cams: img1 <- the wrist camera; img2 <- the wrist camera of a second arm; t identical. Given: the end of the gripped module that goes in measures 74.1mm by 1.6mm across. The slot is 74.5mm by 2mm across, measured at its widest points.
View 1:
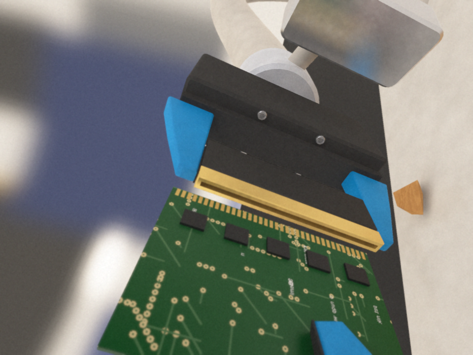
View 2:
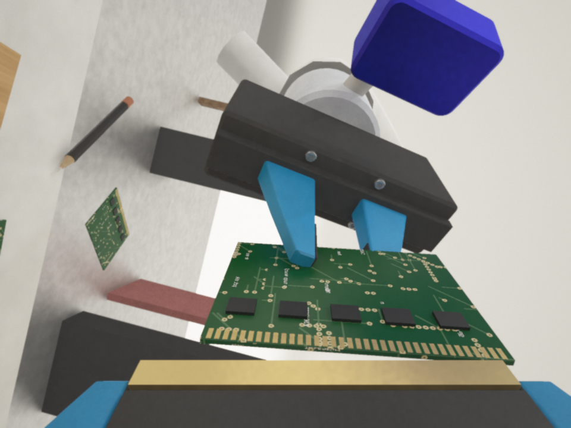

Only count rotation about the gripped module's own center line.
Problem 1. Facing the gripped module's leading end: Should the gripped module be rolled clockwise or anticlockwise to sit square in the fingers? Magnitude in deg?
20° clockwise

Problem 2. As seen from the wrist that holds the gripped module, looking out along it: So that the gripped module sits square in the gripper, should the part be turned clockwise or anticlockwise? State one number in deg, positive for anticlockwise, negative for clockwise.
+20

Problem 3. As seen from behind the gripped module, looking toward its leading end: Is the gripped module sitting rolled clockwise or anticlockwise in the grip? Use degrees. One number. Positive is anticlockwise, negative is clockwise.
-20

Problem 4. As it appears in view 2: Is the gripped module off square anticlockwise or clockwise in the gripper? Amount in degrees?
20° anticlockwise
